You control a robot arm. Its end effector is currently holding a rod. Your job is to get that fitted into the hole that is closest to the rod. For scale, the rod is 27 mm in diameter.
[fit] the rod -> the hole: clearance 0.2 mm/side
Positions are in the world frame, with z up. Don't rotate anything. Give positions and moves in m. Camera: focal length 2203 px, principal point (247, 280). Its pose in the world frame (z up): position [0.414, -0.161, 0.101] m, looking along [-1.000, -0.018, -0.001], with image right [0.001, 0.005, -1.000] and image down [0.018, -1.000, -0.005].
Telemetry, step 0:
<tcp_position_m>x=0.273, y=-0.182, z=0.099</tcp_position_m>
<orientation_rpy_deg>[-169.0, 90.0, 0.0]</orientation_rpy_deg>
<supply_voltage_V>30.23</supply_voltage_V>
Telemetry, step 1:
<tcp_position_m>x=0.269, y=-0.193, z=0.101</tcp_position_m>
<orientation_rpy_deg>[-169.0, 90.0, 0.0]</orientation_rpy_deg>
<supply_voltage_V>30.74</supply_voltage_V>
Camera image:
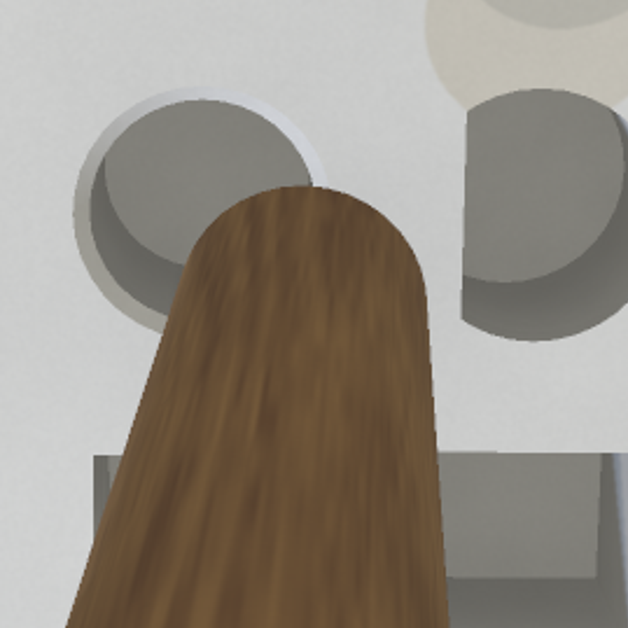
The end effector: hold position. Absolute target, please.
x=0.269, y=-0.193, z=0.101

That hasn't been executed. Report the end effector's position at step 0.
x=0.273, y=-0.182, z=0.099
